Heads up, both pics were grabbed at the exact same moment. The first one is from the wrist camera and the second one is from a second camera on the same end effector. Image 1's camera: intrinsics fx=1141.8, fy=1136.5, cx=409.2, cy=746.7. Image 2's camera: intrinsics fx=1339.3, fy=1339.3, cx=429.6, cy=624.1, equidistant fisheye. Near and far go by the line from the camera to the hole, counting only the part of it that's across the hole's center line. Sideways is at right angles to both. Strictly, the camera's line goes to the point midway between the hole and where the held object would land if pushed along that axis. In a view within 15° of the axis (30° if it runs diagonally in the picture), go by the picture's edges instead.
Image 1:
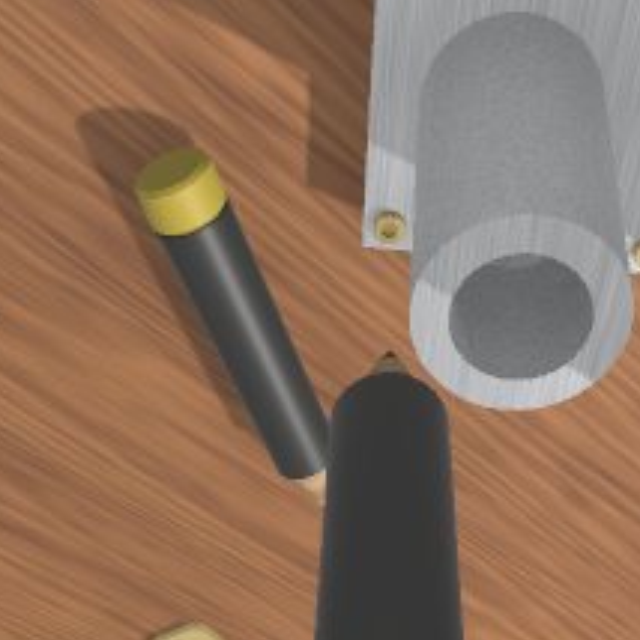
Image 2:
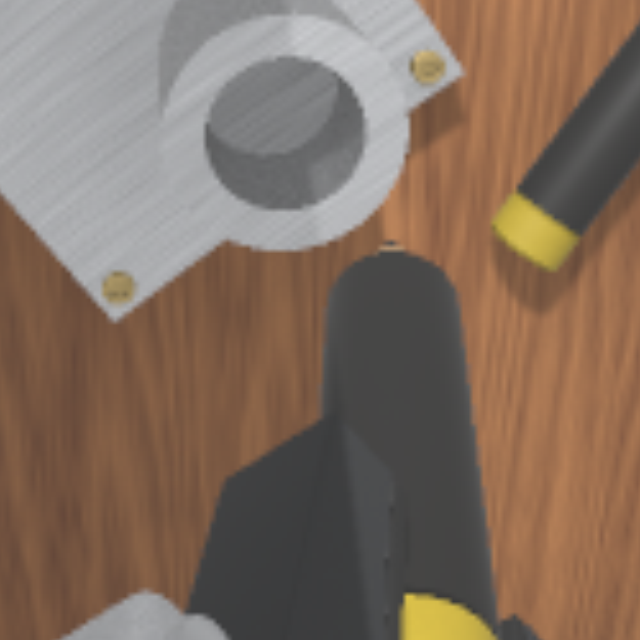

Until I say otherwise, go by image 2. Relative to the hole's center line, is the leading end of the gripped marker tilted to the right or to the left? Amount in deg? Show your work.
Leading end at (391, 246)
50 mm back along its center line: (396, 425)
If it were straight, that would be at (466, 392)
The difference has a component of 77.1 px to the left
At about 9.08 px/mm, that's 77.1 / 9.08 = 8.5 mm
Its back end leans asin(8.5 / 50) = 10° that way, so its leading end points to the right
So: 10° right
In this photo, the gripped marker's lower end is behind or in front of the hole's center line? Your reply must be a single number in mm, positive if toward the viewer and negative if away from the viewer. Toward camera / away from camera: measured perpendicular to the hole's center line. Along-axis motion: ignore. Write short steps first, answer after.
Image 2: leading end at (391, 246), hole at (285, 134)
Image 1: leading end at (389, 356), hole at (520, 320)
Let g be the gap along the axis, d the offset away from image 2's camera, and s the offset to the right in image 2
s ≈ 6.8 mm
In image 2 it looks 20.4 mm out along the axis: 0.26 g + 0.96 d - 0.07 s = 20.4
In image 1 it looks 3.7 mm out along the axis: 0.57 g - 0.32 d + 0.75 s = 3.7
Solving: g = 8.5 mm, d = 19.5 mm
So: -19.5
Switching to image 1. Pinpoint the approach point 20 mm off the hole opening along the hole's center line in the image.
(524, 401)
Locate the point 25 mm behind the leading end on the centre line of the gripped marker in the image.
(389, 441)
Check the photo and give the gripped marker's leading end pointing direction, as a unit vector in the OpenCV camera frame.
[-0.01, -0.72, 0.69]
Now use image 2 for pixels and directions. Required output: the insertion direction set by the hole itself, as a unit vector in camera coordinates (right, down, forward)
[-0.19, -0.57, 0.80]
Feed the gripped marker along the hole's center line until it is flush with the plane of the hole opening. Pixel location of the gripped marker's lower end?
(381, 228)
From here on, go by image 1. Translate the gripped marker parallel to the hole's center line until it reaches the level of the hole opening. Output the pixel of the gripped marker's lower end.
(391, 324)
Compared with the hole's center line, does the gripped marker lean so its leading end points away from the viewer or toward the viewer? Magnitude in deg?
10° away
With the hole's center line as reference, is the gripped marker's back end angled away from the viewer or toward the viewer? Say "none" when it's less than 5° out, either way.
toward
